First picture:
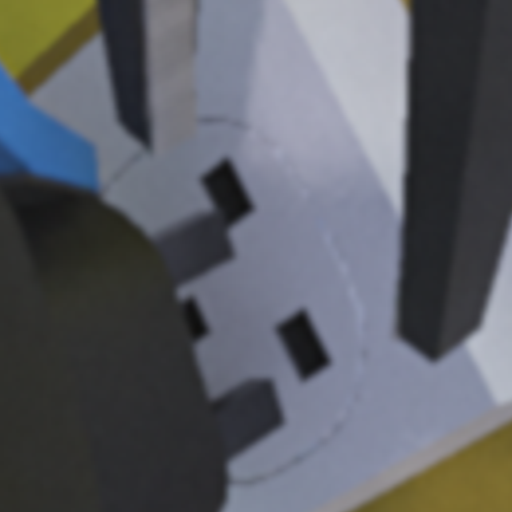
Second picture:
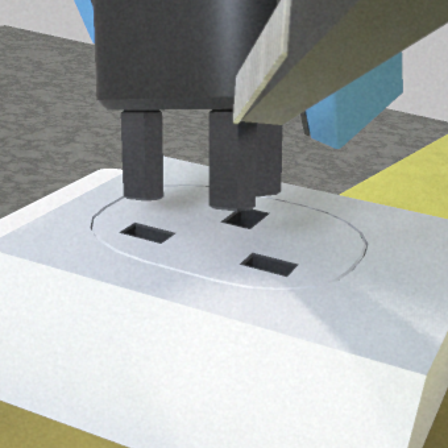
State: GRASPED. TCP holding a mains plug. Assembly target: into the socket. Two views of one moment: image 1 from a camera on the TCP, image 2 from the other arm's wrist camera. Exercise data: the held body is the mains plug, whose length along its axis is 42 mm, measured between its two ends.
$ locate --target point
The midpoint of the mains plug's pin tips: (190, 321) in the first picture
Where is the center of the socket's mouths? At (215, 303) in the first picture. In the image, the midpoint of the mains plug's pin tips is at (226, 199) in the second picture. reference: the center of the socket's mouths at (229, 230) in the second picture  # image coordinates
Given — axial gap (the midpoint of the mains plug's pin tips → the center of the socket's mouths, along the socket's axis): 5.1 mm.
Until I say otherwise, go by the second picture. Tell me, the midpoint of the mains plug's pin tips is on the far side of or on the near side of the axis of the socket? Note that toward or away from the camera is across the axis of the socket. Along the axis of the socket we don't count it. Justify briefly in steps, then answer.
The second picture: leading end at (226, 199), socket at (229, 230)
The first picture: leading end at (190, 321), socket at (215, 303)
Let g be the gap along the axis, d the offset away from the second picture's camera, and s the offset to the right in the second picture
s ≈ -1.0 mm
In the second picture it looks 5.2 mm out along the axis: 0.93 g + 0.37 d = 5.2
In the first picture it looks 1.6 mm across the axis (down is positive): 0.65 d - 0.76 s = 1.6
Solving: g = 5.1 mm, d = 1.3 mm
So: far side

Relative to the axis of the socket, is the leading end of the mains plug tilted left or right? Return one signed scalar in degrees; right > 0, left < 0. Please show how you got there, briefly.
Leading end at (226, 199)
30 mm back along its center line: (227, 11)
If it were straight, that would be at (247, 13)
The difference has a component of 21.0 px left
At about 6.34 px/mm, that's 21.0 / 6.34 = 3.3 mm
Its rear end leans asin(3.3 / 30) = 6° that way, so its leading end points right
So: 6

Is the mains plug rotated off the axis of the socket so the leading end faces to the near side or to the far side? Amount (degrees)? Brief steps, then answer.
If it were straight, the mains plug would be seen about 70° from end-on
It's seen about 84° from end-on
Its rear end leans 84 - 70 = 14° to the far side, so its leading end points to the near side
So: near side, 14°

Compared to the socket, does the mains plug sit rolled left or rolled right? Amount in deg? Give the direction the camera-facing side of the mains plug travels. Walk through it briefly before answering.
Across its leading end, its midline runs from (176, 205) to (272, 193)
Matched to the socket, that would run from (199, 206) to (250, 192)
So it's rolled about 24° left
So: left, 24°
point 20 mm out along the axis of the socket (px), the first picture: (111, 322)
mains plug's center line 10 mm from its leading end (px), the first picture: (138, 350)
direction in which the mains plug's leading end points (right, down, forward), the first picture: [0.62, -0.32, 0.71]
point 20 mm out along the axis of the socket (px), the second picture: (242, 114)
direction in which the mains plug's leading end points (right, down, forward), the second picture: [0.02, 0.96, 0.28]
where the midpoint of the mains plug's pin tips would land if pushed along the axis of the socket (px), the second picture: (223, 227)
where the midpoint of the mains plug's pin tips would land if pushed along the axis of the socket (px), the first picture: (215, 316)

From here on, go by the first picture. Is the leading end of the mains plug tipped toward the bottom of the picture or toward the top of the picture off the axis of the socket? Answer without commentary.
up
